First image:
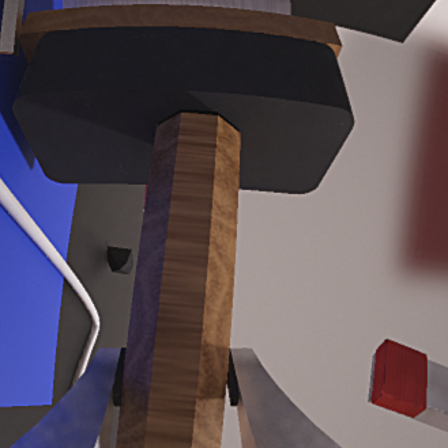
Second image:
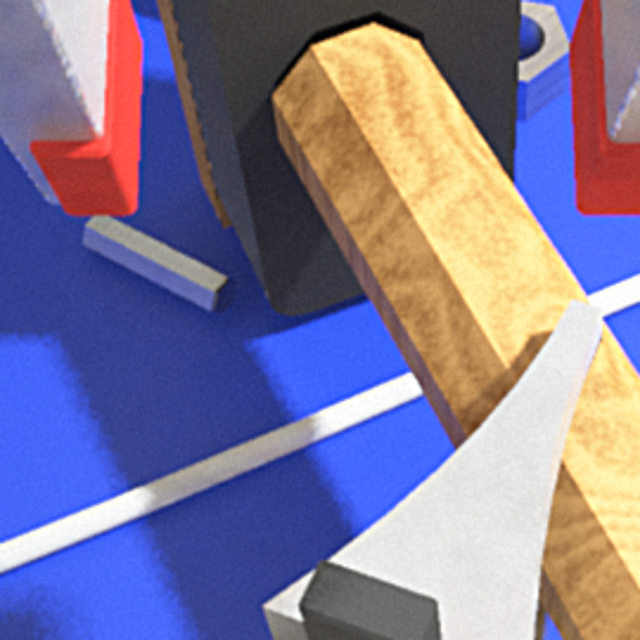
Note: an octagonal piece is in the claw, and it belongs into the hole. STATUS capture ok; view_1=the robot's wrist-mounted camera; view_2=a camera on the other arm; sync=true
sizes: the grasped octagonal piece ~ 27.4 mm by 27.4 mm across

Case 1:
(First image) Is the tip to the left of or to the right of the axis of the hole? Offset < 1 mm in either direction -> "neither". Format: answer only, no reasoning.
neither

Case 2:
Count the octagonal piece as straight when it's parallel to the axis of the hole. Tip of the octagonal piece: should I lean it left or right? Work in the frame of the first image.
Left.

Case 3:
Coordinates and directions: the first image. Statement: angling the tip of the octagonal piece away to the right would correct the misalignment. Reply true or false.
false

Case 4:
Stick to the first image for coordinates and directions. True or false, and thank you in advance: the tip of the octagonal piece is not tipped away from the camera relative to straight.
True

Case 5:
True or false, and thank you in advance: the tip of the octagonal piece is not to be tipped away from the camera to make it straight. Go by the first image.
False

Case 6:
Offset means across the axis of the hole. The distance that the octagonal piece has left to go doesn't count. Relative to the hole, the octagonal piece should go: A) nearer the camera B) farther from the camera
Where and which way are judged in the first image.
B

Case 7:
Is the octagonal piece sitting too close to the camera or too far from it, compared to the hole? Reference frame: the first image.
Too close
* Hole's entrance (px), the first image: (196, 137)
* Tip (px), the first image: (197, 139)
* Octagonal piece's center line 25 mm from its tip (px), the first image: (191, 203)
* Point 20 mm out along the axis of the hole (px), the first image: (194, 184)
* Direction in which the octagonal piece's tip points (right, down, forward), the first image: [0.10, -0.97, 0.22]
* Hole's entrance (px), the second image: (352, 81)
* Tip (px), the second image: (347, 91)
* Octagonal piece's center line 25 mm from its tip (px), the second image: (409, 192)
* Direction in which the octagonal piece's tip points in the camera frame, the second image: [-0.43, -0.78, 0.46]
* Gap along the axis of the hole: 2.4 mm
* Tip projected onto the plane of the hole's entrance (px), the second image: (342, 82)
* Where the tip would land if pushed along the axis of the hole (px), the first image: (197, 134)

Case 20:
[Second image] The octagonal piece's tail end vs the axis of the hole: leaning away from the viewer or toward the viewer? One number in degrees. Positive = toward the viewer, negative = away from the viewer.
-3.4

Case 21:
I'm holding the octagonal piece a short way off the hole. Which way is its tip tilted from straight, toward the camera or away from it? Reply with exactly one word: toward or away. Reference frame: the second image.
toward
